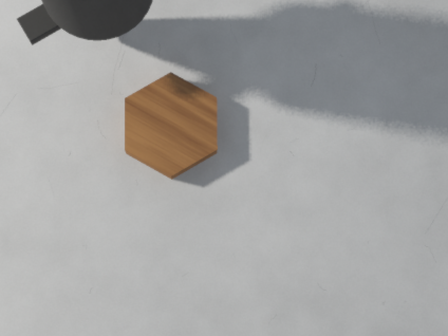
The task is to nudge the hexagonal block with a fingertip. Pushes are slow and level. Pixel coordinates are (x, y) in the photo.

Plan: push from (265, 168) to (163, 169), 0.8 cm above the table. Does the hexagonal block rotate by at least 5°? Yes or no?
Yes
